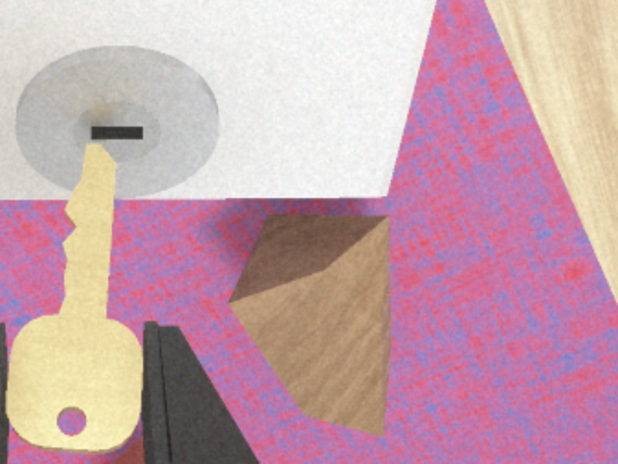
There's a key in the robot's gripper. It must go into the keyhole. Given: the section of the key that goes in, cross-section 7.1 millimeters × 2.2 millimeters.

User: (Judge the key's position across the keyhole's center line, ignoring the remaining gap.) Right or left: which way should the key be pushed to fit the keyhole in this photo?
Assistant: It should be pushed to the right.

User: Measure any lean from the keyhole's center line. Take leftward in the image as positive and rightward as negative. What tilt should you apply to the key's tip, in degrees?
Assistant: 4°

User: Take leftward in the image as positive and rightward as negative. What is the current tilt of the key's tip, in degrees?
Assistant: -4°

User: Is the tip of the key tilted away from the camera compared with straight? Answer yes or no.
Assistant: no

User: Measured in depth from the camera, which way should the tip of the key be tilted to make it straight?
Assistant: Away from the camera
